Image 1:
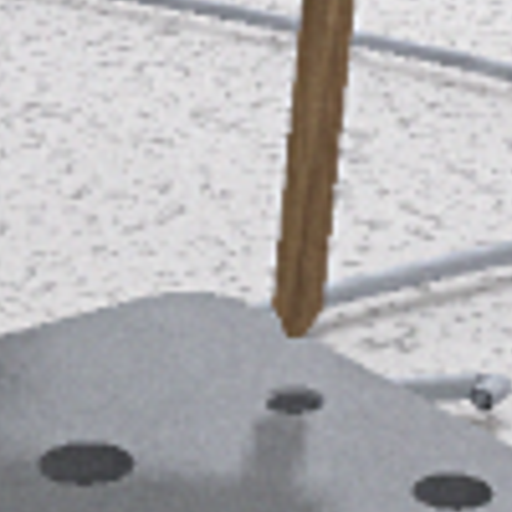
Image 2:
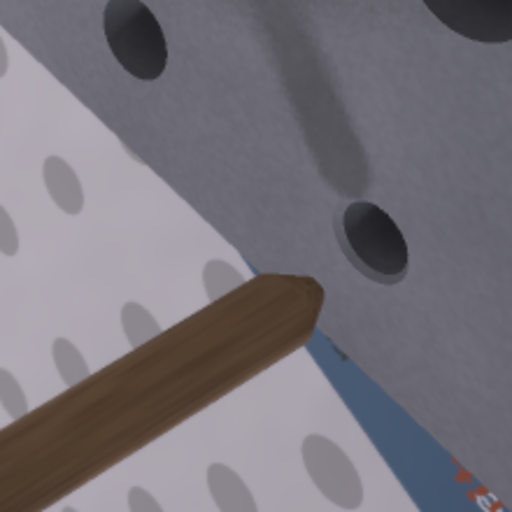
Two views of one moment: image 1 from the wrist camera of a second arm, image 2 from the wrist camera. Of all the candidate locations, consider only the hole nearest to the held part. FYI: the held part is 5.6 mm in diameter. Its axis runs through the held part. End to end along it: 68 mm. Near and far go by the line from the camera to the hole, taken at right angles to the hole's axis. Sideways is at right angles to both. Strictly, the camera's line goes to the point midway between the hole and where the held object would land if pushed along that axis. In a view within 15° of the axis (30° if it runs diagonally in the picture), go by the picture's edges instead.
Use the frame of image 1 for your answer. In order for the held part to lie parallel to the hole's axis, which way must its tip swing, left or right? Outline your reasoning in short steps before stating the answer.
Tip at [294, 335]
30 mm back along its center line: [322, 62]
If it were straight, that would be at [300, 67]
The difference has a component of 21.6 px right
At about 9.74 px/mm, that's 21.6 / 9.74 = 2.2 mm
Its rear end leans asin(2.2 / 30) = 4° that way, so its tip points left
Final answer: right
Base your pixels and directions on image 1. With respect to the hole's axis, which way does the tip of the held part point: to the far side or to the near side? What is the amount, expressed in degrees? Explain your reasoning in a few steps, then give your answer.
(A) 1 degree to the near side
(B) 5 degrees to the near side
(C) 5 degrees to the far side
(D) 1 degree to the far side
Tip at [294, 335]
30 mm back along its center line: [322, 62]
If it were straight, that would be at [300, 67]
The difference has a component of 7.0 px to the far side
At about 2.82 px/mm, that's 7.0 / 2.82 = 2.5 mm
Its rear end leans asin(2.5 / 30) = 5° that way, so its tip points to the near side
Final answer: B
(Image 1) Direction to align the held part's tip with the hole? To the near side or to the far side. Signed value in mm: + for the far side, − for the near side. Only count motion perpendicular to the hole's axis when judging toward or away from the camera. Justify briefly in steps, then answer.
Image 1: tip at [294, 335], hole at [293, 400]
Image 2: tip at [314, 288], hole at [369, 240]
Let g be the gap along the axis, d the offset away from image 1's camera, and s the offset to the right in image 1
s ≈ 0.0 mm
In image 1 it looks 6.9 mm out along the axis: 0.91 g + 0.42 d = 6.9
In image 2 it looks 1.3 mm across the axis (down is positive): 0.98 d - 0.18 s = 1.3
Solving: g = 7.0 mm, d = 1.3 mm
Final answer: -1.3
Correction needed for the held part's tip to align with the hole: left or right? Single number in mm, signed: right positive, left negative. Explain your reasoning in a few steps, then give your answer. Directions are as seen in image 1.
Tip at [294, 335], hole at [293, 400]
Gap along the axis ≈ 7.0 mm
Pushed straight in, it lands at [293, 394]
Its miss has a component of 0.3 px right
Scale that way ≈ 9.25 px/mm
Offset = 0.3 / 9.25 = 0.0 mm
Final answer: 0.0
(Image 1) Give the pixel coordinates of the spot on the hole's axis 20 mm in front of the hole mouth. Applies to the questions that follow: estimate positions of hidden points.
[296, 226]
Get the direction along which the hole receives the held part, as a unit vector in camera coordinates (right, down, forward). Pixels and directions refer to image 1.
[-0.03, 0.89, 0.46]
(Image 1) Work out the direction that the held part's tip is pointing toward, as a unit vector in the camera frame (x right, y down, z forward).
[-0.10, 0.92, 0.38]
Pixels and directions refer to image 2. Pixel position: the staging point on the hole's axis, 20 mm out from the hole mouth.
[178, 334]
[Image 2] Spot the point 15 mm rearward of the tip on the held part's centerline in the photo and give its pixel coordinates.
[165, 380]
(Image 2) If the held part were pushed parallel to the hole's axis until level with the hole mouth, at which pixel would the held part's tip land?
[377, 256]
